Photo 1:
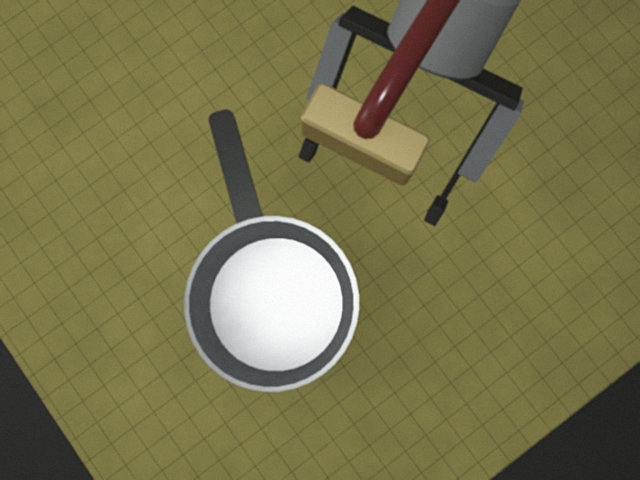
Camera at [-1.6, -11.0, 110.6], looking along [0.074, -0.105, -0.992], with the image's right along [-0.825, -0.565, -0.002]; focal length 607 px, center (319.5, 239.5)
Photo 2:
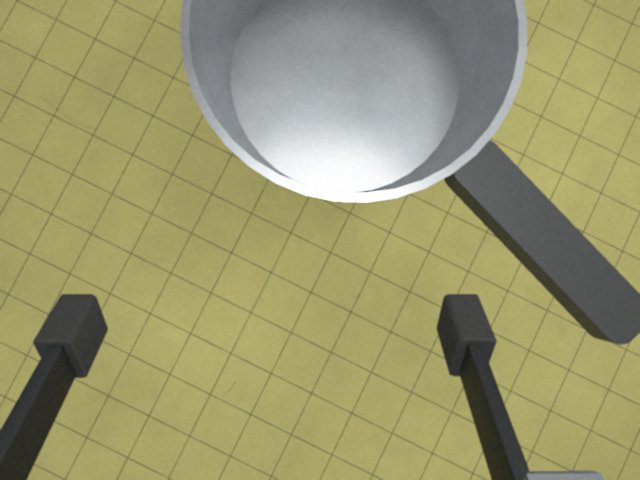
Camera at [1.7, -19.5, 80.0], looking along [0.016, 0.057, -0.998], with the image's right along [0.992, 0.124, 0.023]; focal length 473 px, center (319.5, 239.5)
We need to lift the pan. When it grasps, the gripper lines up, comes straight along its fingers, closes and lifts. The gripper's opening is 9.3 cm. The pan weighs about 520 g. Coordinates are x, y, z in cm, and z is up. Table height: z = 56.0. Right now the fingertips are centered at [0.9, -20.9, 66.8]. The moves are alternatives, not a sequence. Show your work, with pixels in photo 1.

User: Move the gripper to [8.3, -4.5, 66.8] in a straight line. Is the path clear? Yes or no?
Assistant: Path of the gripper's tip: [368, 186] to [155, 314]
Height above the table: 10.8 cm to 10.8 cm
Nothing is in the way.
Answer: Yes

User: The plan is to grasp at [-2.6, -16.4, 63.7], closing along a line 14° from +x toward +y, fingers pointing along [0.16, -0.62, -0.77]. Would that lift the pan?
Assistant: Open fingertips: [314, 246] and [427, 288]
Their height above the table: 7.7 cm
Way in: clear.
Between the pads: nothing. They close 2.5 cm short of it.
Answer: No.
